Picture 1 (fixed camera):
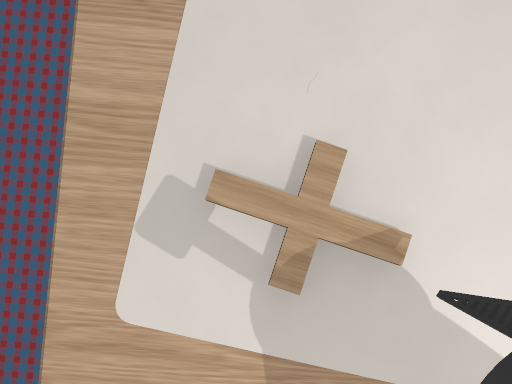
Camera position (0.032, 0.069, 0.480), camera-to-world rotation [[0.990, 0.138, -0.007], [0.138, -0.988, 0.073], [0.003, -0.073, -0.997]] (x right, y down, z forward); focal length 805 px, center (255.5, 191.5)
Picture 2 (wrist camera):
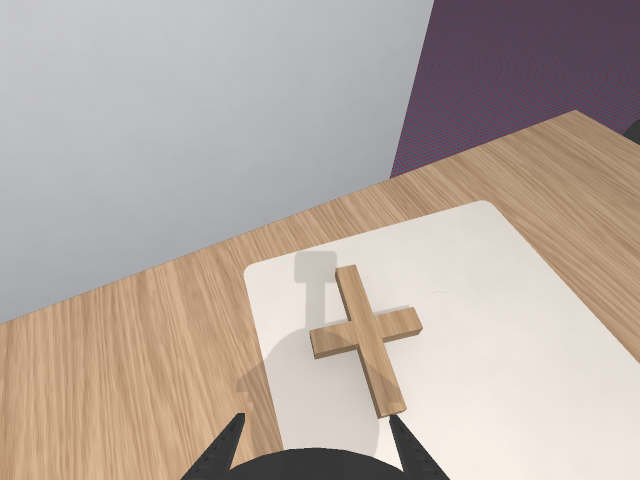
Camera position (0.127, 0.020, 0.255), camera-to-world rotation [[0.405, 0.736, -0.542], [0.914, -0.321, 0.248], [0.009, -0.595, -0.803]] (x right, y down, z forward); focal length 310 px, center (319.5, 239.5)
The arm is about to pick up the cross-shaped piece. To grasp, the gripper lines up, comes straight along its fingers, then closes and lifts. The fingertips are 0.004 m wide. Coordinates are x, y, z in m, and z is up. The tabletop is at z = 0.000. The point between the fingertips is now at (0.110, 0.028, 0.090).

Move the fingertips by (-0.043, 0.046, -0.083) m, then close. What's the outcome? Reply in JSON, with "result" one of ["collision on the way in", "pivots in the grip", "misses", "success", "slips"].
{"result": "success"}

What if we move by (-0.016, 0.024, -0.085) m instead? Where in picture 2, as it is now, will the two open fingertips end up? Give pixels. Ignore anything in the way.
(292, 393) and (384, 394)

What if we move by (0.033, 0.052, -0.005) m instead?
(376, 440) and (521, 442)
